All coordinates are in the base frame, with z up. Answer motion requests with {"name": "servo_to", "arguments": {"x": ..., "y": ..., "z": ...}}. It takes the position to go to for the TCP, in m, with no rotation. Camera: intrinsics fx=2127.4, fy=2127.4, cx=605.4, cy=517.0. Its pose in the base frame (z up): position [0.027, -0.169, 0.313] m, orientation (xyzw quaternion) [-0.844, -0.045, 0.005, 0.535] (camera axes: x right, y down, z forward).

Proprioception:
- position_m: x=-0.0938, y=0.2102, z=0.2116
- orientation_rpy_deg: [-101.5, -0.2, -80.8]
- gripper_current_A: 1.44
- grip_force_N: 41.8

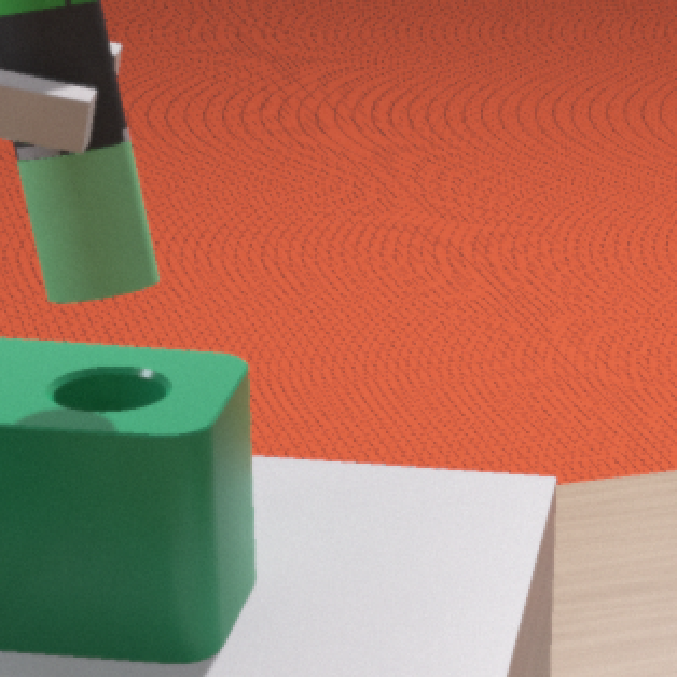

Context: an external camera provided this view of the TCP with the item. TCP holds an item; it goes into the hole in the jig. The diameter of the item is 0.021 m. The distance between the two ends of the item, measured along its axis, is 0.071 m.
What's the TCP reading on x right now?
-0.0938
